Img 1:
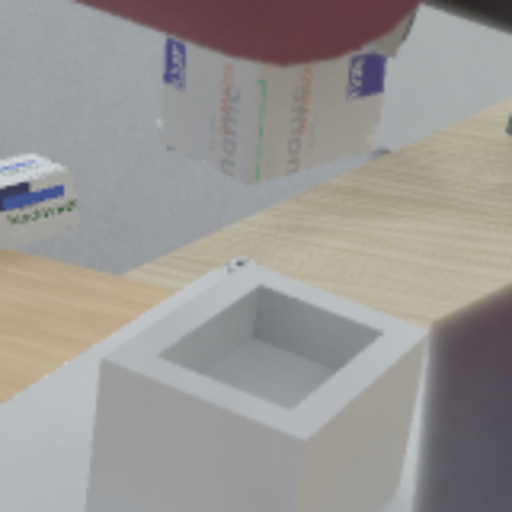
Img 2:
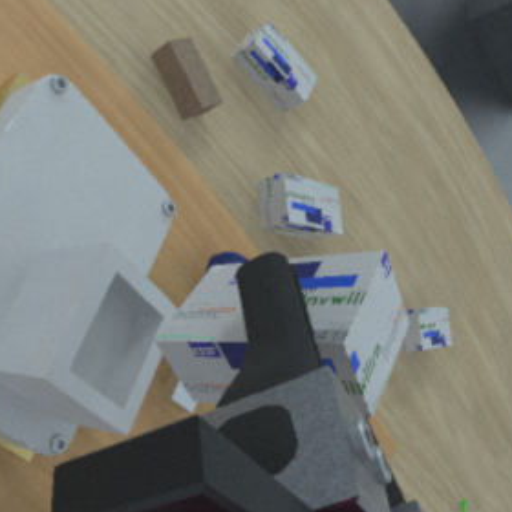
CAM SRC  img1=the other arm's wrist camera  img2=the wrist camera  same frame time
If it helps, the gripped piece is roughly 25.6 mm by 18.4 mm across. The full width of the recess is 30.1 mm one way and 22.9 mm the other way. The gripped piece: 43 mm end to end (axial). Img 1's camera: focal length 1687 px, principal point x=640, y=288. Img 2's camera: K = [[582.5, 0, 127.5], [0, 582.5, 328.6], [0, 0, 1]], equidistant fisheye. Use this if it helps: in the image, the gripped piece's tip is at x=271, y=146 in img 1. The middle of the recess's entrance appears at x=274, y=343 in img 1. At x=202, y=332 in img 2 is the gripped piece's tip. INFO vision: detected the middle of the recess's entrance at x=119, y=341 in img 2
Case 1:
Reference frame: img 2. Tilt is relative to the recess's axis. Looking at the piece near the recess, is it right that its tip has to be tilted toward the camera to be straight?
Yes
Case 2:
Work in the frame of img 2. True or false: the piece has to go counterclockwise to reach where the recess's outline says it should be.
True.
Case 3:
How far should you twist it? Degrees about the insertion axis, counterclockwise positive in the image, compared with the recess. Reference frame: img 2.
+16
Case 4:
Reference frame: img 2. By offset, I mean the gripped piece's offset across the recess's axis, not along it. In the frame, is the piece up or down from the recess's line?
It's up from the line in the frame.
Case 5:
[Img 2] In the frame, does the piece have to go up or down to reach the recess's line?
It has to go down in the frame.
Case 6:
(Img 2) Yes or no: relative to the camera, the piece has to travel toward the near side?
No
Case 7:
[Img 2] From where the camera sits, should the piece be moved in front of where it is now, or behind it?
behind
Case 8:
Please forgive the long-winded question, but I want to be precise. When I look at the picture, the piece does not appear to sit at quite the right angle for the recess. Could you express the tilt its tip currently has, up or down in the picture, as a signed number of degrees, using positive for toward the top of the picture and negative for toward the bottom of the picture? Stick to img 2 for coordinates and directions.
-2°
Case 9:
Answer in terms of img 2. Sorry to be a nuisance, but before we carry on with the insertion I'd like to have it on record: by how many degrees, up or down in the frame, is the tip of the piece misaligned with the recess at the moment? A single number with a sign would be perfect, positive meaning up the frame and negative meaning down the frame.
-2°
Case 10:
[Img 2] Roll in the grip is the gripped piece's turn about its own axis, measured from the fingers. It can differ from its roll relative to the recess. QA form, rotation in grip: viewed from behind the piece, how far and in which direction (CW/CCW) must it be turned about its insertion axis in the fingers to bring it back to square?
16° CCW
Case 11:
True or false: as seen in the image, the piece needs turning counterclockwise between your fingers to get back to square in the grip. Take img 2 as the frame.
True
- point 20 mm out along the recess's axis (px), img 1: x=292, y=228
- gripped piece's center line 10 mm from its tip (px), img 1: x=276, y=81
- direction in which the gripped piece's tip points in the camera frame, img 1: [-0.17, 0.89, 0.42]
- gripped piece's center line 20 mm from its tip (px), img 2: x=276, y=332
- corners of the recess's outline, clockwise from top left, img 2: x=116, y=271, x=163, y=317, x=123, y=410, x=68, y=369
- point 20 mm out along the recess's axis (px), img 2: x=177, y=345
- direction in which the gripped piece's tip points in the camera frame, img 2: [-0.67, 0.00, 0.74]
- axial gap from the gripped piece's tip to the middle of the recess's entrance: 31.3 mm
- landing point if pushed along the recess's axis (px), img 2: x=108, y=328
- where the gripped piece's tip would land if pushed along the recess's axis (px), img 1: x=244, y=329
